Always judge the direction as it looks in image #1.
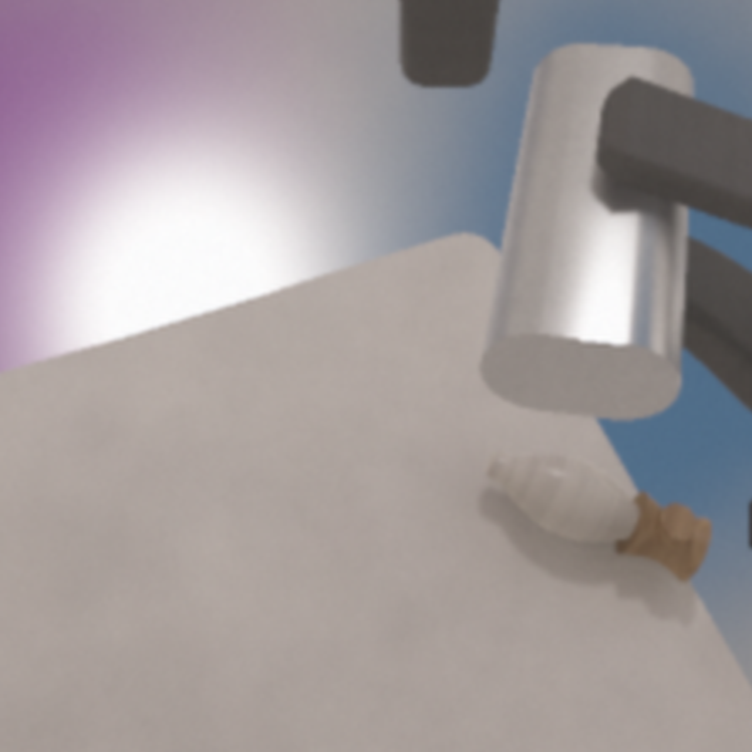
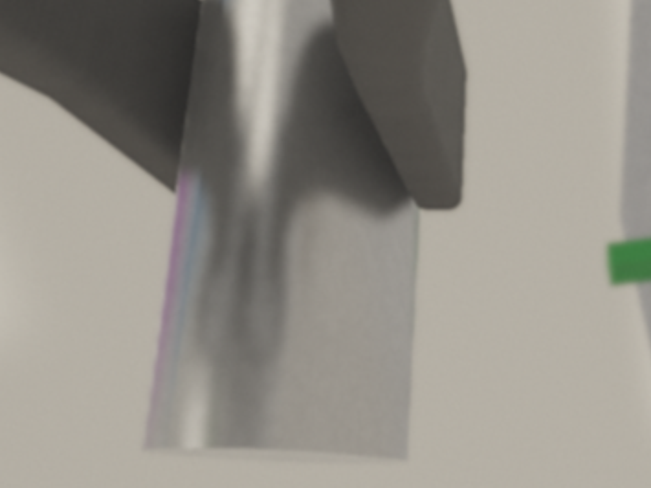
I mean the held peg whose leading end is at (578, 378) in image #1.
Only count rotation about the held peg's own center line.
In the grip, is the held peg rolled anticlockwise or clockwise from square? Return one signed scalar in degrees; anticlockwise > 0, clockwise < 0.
19

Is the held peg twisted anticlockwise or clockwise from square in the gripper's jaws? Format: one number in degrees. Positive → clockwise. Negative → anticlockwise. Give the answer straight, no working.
-19
